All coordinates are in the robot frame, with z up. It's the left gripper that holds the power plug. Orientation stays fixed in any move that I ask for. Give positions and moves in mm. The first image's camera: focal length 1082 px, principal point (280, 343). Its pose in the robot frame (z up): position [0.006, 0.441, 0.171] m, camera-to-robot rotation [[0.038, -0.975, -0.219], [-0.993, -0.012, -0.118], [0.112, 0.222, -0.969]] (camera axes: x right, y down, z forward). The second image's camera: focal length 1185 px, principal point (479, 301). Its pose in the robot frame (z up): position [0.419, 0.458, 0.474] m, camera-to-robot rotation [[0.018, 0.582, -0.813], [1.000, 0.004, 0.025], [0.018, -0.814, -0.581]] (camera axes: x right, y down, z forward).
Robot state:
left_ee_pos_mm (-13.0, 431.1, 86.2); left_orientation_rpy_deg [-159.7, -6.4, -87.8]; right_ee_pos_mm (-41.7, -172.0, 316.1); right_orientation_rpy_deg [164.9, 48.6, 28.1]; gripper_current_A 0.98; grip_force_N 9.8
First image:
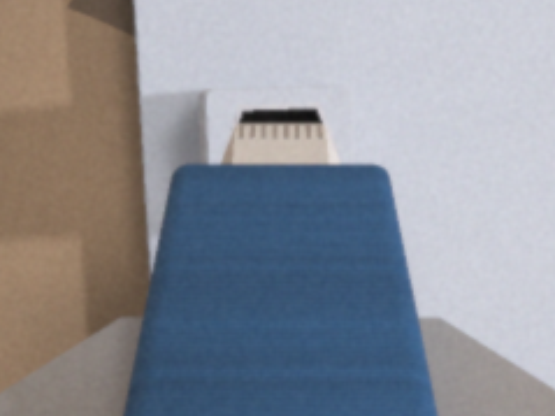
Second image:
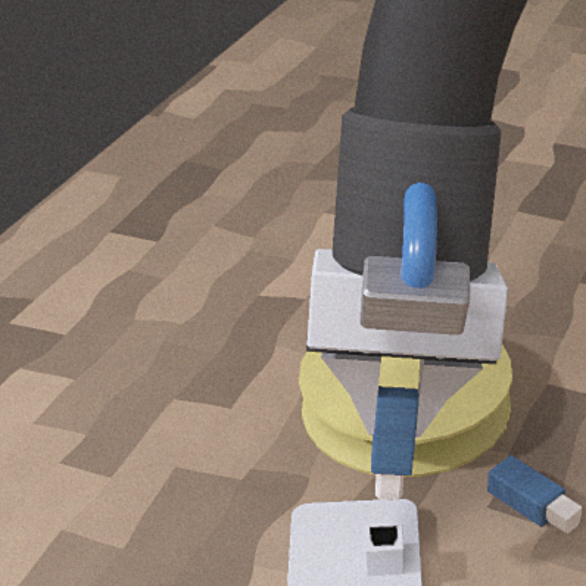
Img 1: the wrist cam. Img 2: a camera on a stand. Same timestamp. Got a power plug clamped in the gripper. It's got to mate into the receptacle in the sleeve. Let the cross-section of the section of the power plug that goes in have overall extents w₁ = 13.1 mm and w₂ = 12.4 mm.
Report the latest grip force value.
9.8 N
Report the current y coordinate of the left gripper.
431.1
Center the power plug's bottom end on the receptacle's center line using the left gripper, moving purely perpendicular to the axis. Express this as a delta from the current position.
(0.5, -3.3, 0.0)
